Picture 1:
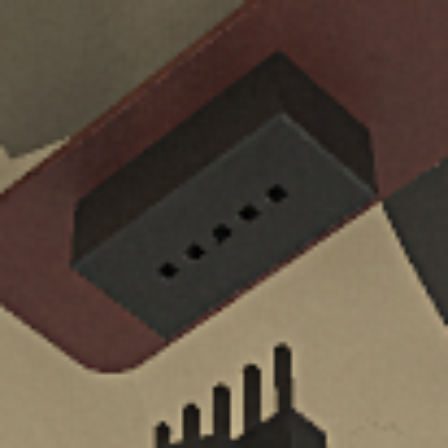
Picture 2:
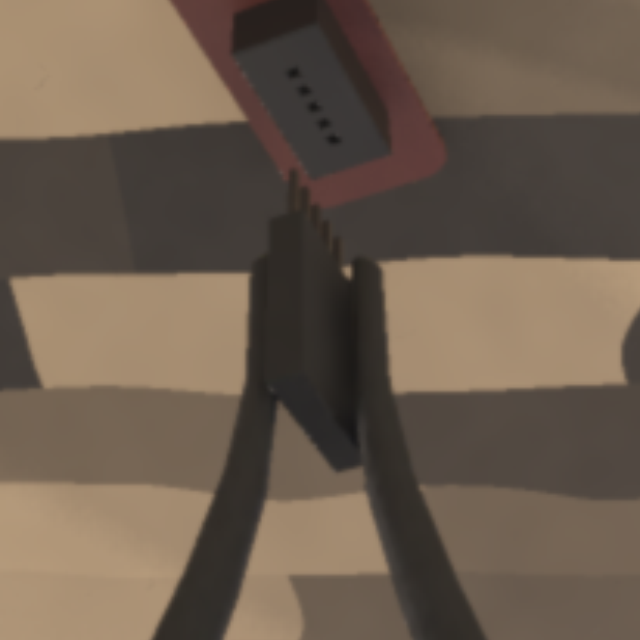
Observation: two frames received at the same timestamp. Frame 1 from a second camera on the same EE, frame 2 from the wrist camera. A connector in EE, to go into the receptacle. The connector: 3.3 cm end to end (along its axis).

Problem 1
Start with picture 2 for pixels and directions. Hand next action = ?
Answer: It's lined up and straight, so slide it straight in.
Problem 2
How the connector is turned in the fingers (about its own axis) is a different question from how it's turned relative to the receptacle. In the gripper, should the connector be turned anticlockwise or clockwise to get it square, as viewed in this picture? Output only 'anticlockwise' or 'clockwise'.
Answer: clockwise
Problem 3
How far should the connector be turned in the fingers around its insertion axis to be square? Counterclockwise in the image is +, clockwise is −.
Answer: -27°
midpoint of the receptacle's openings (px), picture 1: (221, 234)
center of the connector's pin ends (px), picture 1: (220, 388)
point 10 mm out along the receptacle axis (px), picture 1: (222, 308)
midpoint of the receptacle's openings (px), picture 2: (314, 107)
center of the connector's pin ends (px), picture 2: (316, 206)
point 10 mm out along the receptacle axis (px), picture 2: (315, 155)
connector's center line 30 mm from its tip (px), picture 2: (319, 404)
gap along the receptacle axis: 19.8 mm
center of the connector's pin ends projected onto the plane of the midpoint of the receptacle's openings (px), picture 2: (314, 106)
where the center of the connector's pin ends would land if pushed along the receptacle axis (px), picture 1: (219, 235)
